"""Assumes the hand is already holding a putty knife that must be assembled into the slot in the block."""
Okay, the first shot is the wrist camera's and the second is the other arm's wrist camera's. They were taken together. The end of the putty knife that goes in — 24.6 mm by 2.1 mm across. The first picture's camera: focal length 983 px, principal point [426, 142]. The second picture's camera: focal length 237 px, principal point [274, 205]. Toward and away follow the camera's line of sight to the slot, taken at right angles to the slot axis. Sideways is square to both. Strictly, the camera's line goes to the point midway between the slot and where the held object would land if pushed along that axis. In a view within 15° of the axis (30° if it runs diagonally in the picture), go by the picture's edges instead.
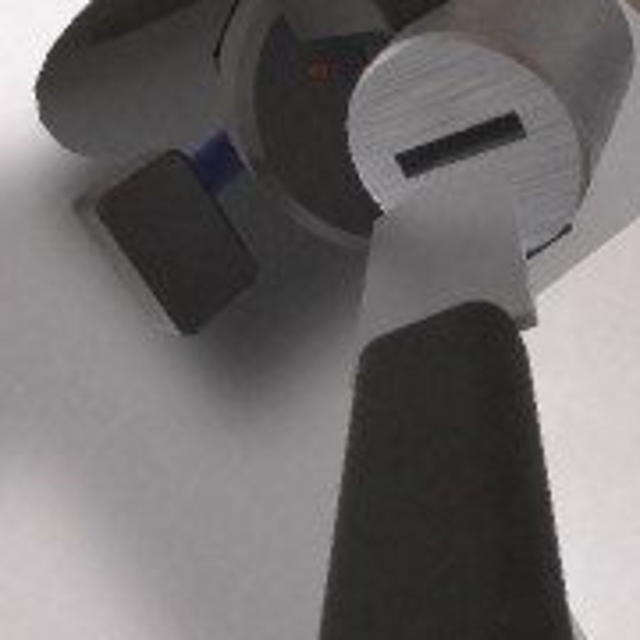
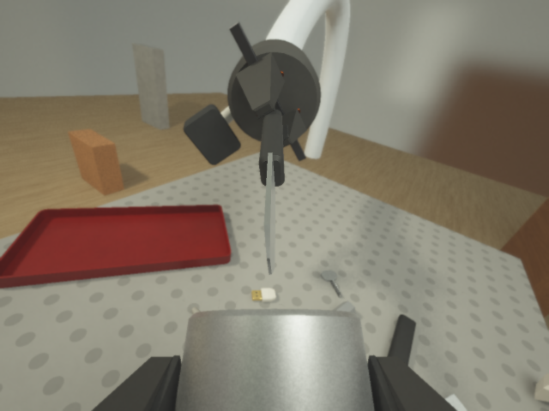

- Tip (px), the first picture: [442, 182]
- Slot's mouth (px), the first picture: [458, 146]
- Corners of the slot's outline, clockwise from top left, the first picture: [392, 155], [515, 110], [529, 136], [406, 179]
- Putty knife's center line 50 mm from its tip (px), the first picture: [443, 324]
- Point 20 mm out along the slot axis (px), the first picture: [422, 200]
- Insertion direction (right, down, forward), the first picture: [0.34, -0.46, 0.82]
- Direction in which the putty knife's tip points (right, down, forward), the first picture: [0.01, -0.33, 0.94]
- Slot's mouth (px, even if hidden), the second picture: [269, 314]
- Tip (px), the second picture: [269, 266]
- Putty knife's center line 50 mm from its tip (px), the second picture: [271, 181]
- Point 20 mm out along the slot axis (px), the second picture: [269, 250]
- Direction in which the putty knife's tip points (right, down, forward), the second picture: [-0.01, 0.65, -0.76]
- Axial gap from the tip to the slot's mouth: 15.0 mm
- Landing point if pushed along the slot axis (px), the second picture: [268, 315]
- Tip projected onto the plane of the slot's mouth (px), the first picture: [467, 142]

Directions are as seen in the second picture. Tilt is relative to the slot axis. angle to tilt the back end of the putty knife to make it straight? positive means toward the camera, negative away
+21.6°

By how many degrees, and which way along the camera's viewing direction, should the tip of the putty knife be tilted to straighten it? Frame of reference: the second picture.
21.6° away from the camera

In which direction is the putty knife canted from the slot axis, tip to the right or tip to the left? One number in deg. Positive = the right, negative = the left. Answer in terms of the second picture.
-0.9

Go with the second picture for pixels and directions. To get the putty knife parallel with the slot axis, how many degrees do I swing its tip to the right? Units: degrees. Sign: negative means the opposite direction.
0.9

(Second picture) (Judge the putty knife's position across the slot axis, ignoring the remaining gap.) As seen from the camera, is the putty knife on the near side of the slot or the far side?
far

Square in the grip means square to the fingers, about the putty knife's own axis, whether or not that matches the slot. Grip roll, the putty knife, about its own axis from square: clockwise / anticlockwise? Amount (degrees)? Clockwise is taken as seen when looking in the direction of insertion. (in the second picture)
Anticlockwise, 24.2°

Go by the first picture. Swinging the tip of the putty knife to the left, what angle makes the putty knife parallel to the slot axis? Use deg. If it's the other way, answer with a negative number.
-11.6

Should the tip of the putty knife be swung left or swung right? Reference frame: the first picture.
It should be swung right.

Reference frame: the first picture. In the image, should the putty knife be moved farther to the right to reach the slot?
No

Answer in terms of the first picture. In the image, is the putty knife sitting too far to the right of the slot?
Yes

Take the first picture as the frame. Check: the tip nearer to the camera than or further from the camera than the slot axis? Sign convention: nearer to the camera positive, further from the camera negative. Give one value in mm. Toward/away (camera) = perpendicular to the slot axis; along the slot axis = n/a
1.9
